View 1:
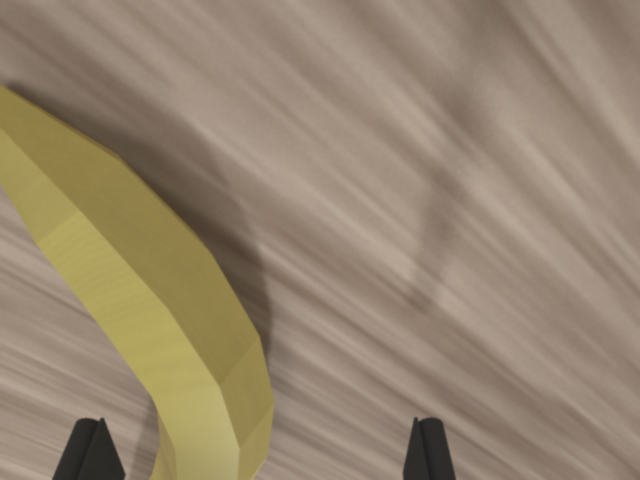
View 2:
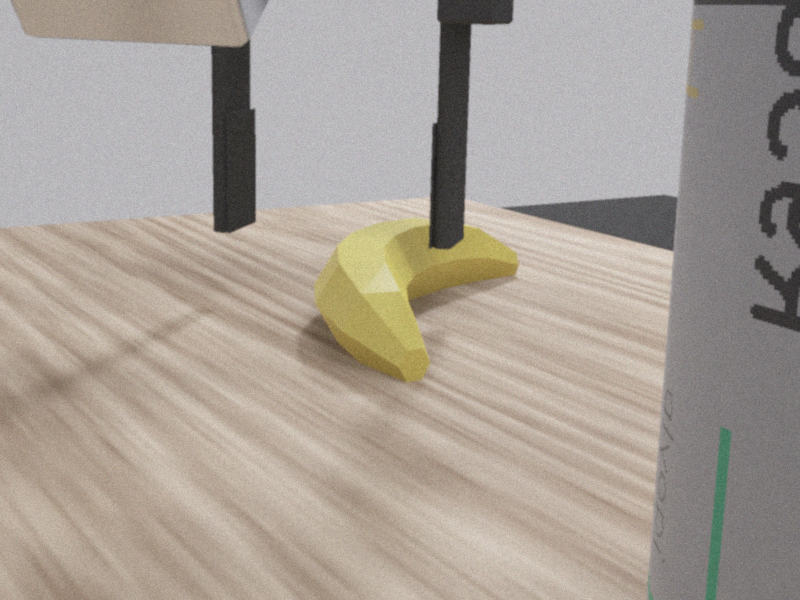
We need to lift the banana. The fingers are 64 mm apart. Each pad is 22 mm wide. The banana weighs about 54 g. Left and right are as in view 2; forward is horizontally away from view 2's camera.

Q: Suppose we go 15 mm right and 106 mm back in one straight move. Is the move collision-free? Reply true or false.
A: true
